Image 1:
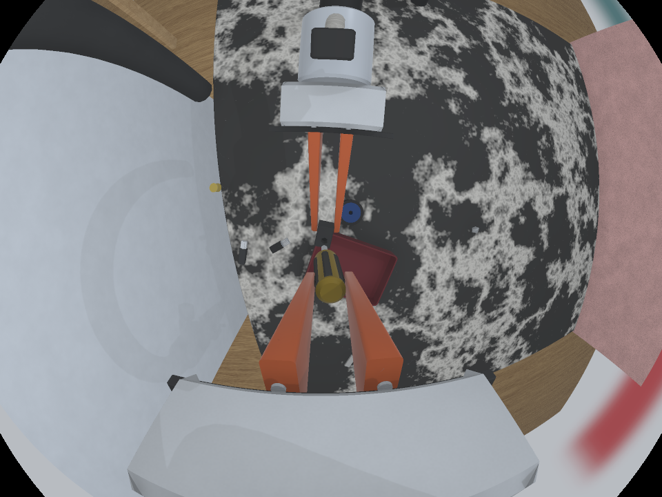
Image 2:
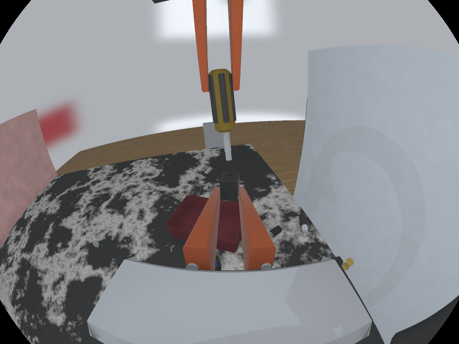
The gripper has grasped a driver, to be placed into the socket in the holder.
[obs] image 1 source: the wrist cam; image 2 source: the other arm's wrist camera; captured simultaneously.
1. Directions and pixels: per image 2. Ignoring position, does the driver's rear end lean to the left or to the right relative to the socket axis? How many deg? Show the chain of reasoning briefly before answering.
Leading end at (228, 159)
50 mm back along its center line: (223, 113)
If it were straight, that would be at (228, 112)
The difference has a component of 4.4 px to the left
At about 1.01 px/mm, that's 4.4 / 1.01 = 4.4 mm
Its rear end leans asin(4.4 / 50) = 5° that way, so its leading end points to the right
Answer: Left, 5°
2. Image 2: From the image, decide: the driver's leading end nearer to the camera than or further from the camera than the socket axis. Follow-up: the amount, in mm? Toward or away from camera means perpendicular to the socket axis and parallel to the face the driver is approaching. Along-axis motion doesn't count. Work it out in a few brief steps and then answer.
Image 2: leading end at (228, 159), socket at (229, 174)
Image 1: leading end at (324, 248), socket at (324, 240)
Let g be the gap along the axis, d the offset away from image 2's camera, and s the offset to the right in image 2
s ≈ -0.5 mm
In image 2 it looks 15.9 mm out along the axis: 0.92 g + 0.39 d = 15.9
In image 1 it looks 7.4 mm out along the axis: 0.36 g + 0.93 d + 0.05 s = 7.4
Solving: g = 16.6 mm, d = 1.5 mm
Answer: Further, 1.5 mm
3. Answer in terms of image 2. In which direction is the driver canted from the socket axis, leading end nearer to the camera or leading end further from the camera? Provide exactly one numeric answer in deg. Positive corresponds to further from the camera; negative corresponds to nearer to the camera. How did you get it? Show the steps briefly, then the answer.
If it were straight, the driver would be seen about 72° from end-on
It's seen about 69° from end-on
Its rear end leans 72 - 69 = 3° nearer to the camera, so its leading end points further from the camera
Answer: +3
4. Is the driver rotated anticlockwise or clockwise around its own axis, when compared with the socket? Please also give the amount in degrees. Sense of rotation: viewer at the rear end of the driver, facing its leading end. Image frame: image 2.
Hard to tell from this view: somewhere between 1° clockwise and 39° anticlockwise. A closer look or another angle would help.
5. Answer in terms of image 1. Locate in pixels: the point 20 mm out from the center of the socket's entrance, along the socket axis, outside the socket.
(323, 247)
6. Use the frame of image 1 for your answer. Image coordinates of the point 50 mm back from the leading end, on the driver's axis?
(327, 267)
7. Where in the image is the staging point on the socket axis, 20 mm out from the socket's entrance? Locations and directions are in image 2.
(229, 157)
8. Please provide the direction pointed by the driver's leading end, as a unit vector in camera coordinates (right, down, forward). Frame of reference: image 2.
[0.10, 0.89, 0.43]
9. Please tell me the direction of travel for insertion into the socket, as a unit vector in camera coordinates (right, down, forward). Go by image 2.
[0.01, 0.93, 0.38]
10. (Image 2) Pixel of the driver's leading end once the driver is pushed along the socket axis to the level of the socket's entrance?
(229, 174)
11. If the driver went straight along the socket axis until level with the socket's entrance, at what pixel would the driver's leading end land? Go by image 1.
(324, 242)
